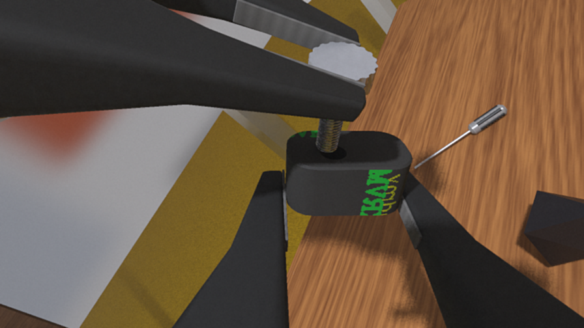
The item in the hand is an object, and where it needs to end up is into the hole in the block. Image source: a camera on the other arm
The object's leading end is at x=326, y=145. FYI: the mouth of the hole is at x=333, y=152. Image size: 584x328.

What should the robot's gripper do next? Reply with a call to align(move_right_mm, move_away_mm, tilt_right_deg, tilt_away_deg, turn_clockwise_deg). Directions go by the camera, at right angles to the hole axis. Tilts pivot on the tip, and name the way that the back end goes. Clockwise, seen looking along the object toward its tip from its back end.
align(2.0, -1.8, -4, 15, 0)
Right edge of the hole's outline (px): x=346, y=153
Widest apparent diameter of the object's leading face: 21 px
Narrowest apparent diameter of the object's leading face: 15 px
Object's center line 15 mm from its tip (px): x=335, y=101
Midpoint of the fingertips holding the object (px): x=357, y=72
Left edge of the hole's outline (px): x=320, y=150
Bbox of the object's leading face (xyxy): [315, 137, 337, 153]
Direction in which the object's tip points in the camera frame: [-0.05, 0.64, 0.77]

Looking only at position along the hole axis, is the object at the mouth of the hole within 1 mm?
Yes
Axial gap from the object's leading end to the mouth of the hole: 1 mm
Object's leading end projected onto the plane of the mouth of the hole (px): x=326, y=147
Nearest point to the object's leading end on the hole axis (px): x=333, y=149
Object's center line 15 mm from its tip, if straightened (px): x=332, y=92
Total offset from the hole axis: 3 mm
